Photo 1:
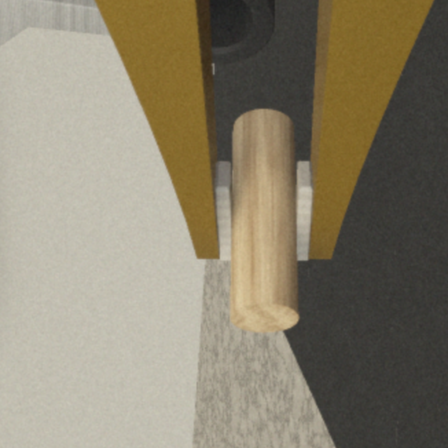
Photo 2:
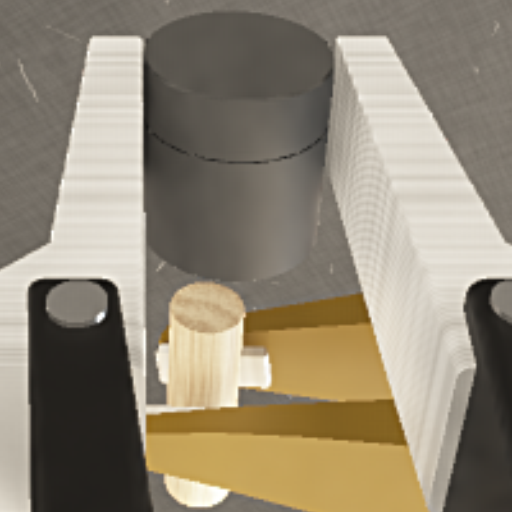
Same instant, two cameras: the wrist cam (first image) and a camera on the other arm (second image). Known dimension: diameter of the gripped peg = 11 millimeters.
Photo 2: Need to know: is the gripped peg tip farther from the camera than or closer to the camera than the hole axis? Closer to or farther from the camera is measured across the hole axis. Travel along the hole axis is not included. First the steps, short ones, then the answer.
Photo 2: leading end at [207, 307], hole at [228, 226]
Photo 1: leading end at [263, 129], hole at [215, 23]
Let g be the gap along the axis, d the offset away from photo 2's camera, and s the offset to the right in photo 2
s ≈ -2.4 mm
In photo 2 it looks 12.1 mm out along the axis: 0.79 g - 0.61 d - 0.01 s = 12.1
In photo 1 it looks 9.3 mm across the axis (right is positive): 1.0 d + 0.03 s = 9.3
Solving: g = 22.5 mm, d = 9.4 mm
So: Farther

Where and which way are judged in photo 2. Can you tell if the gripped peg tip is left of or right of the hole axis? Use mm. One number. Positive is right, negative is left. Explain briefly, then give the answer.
Leading end at [207, 307], hole at [228, 226]
Gap along the axis ≈ 22.4 mm
Pushed straight in, it lands at [212, 183]
Its miss has a component of 17.8 px left
Scale that way ≈ 7.54 px/mm
Offset = 17.8 / 7.54 = 2.4 mm
So: -2.4
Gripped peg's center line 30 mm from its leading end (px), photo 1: [264, 276]
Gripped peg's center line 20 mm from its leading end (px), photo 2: [201, 403]
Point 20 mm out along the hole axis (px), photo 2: [222, 342]
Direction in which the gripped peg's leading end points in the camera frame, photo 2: [0.01, -0.87, -0.49]
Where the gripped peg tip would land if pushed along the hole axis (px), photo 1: [263, 36]

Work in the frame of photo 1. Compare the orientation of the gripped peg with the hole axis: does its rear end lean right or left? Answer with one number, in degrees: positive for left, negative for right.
0
